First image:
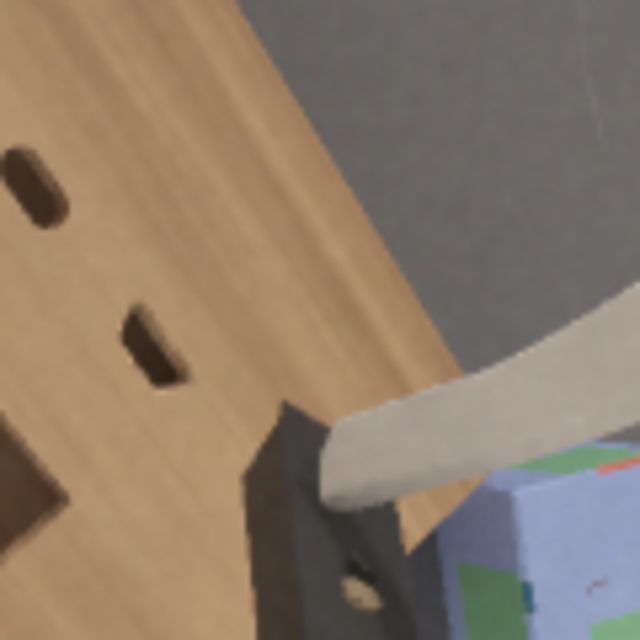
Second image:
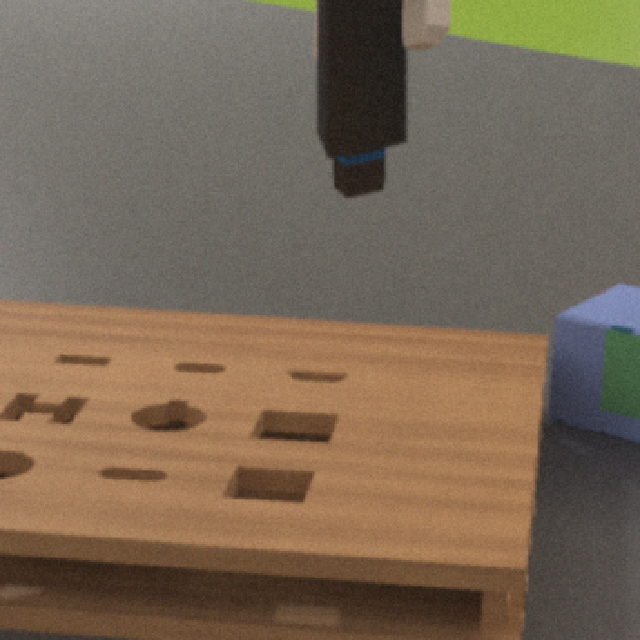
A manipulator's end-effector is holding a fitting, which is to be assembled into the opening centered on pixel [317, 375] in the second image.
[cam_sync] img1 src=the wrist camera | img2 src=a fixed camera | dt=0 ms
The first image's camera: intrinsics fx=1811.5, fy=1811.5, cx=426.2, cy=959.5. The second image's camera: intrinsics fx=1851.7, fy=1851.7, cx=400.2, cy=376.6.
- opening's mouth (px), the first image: (153, 352)
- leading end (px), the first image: (312, 435)
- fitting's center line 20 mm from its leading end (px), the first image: (326, 539)
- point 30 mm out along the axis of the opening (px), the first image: (287, 356)
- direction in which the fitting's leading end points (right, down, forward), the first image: [-0.10, -0.63, 0.77]
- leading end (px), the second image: (362, 188)
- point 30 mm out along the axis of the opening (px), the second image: (320, 185)
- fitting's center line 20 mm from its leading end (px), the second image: (362, 85)
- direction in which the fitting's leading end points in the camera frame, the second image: [-0.02, 0.63, 0.78]
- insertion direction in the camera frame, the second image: [-0.03, 0.94, 0.34]
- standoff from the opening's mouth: 31 mm
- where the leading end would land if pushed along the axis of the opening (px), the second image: (357, 383)
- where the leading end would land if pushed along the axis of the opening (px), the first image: (174, 420)

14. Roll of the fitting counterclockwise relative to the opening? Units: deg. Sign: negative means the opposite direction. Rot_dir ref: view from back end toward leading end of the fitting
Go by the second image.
+24

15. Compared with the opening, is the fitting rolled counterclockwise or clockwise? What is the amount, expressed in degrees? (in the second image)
24 degrees counterclockwise

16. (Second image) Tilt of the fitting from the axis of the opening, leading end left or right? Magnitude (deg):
1 degree right

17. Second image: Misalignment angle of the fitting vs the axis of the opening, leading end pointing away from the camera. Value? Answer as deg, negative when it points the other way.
+31

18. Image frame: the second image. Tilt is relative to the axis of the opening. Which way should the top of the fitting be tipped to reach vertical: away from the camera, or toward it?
away
